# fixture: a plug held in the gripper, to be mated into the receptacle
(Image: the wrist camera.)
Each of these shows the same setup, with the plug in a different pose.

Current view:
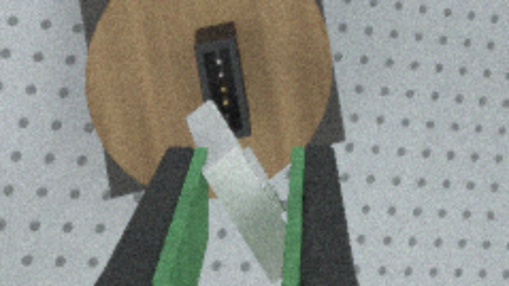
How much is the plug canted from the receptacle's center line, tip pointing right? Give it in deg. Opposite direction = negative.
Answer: -8.7
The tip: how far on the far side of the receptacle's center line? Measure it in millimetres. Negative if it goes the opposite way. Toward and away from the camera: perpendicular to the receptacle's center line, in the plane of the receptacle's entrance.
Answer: 0.0
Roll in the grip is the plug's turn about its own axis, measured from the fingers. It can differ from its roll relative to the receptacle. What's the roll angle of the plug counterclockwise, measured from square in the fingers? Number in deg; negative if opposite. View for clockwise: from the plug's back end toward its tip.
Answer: 32.8
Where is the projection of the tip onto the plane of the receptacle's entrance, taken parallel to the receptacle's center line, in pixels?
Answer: (222, 91)
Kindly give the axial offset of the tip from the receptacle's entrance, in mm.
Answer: 26.9 mm

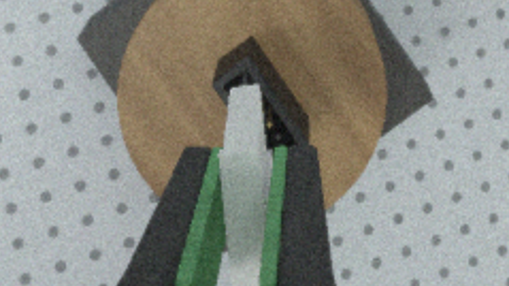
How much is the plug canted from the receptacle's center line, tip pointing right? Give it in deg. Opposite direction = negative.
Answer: -2.1
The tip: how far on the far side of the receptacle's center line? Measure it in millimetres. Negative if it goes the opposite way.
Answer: -0.5
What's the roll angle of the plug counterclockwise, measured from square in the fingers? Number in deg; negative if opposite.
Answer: 5.7
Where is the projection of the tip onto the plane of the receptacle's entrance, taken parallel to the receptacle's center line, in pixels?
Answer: (252, 112)
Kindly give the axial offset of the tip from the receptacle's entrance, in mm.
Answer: 9.5 mm

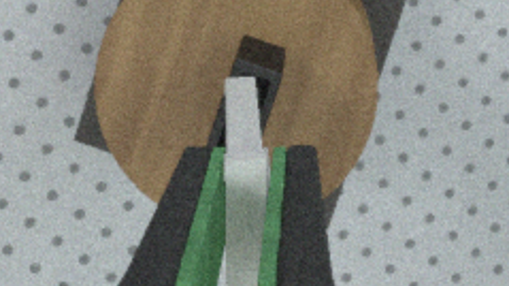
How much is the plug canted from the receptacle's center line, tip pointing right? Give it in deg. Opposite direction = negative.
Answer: -8.2
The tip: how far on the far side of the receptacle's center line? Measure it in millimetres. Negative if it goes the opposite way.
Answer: 0.0
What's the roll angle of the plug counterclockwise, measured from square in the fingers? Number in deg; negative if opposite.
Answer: -0.1
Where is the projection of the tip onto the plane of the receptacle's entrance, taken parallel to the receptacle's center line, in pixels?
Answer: (240, 122)
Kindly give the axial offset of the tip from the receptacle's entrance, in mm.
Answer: 0.7 mm

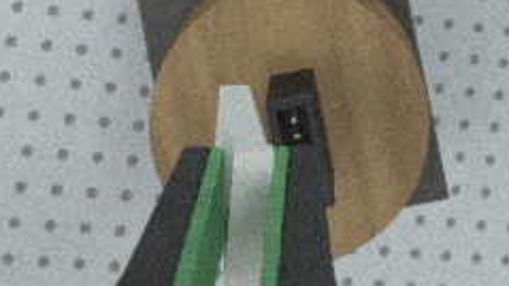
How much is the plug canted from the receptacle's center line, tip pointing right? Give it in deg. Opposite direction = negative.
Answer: -11.9
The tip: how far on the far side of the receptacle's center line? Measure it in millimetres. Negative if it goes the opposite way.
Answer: -3.5
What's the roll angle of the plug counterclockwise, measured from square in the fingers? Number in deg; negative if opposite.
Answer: -4.6
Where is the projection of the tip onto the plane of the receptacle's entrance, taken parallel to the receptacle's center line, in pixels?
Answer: (232, 126)
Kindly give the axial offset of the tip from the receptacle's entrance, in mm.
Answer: 3.2 mm

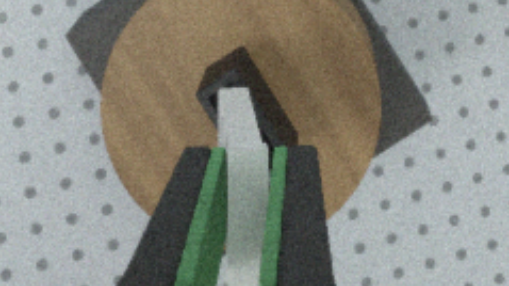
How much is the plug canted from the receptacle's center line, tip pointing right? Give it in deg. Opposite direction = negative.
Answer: -10.5
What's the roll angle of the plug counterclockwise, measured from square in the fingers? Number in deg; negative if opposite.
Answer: 0.3
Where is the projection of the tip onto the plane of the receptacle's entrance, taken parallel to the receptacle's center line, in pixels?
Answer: (235, 130)
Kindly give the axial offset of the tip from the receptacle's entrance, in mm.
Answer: 2.9 mm

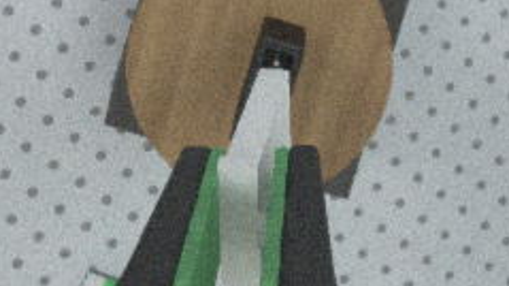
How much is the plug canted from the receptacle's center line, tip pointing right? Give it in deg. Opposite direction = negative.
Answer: 7.3
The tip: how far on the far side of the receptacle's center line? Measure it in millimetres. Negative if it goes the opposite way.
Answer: -1.5
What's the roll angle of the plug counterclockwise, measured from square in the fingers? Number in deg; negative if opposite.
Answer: 0.4
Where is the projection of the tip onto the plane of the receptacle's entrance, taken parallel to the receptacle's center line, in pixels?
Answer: (277, 89)
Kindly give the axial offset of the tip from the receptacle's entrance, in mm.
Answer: 10.7 mm
